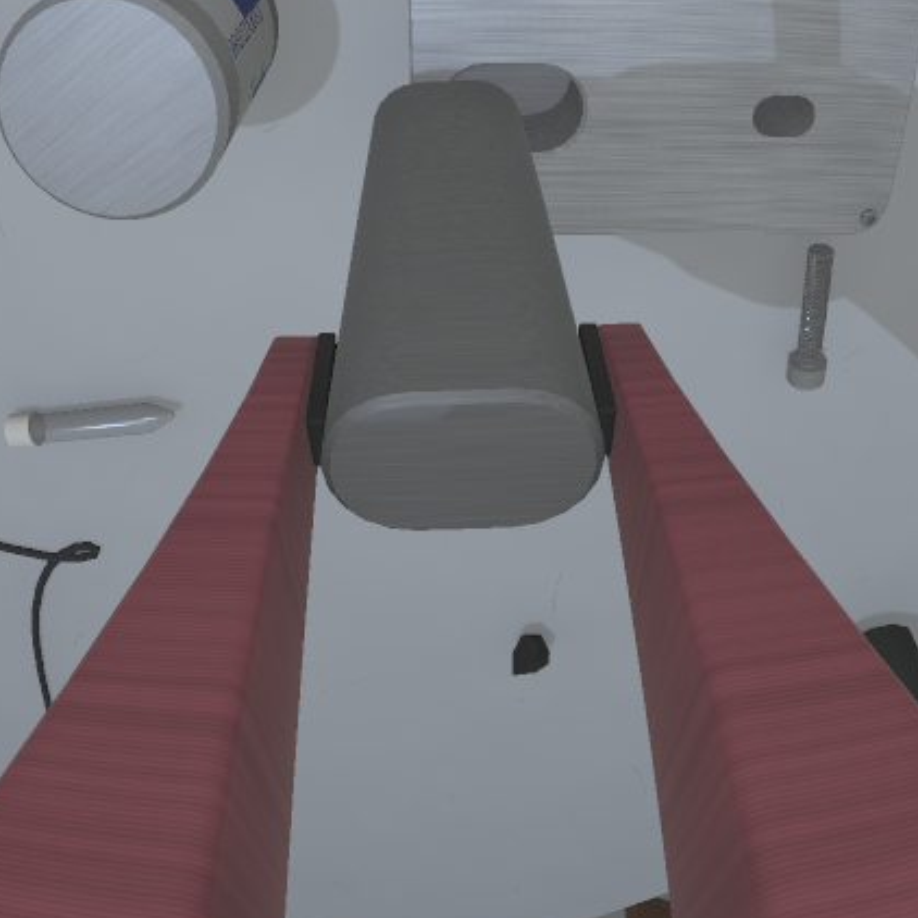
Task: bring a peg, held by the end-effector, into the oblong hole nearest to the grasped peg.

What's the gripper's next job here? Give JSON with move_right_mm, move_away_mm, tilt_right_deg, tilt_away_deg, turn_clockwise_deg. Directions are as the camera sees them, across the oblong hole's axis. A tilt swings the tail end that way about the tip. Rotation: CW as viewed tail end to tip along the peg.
{"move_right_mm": 14.7, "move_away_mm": 1.9, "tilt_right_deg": -1, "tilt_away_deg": 2, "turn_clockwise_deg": 2}
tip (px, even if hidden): (447, 125)
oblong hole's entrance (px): (513, 111)
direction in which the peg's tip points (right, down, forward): [0.01, -0.48, 0.88]
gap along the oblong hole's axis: 9.3 mm
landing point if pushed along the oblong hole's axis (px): (447, 110)
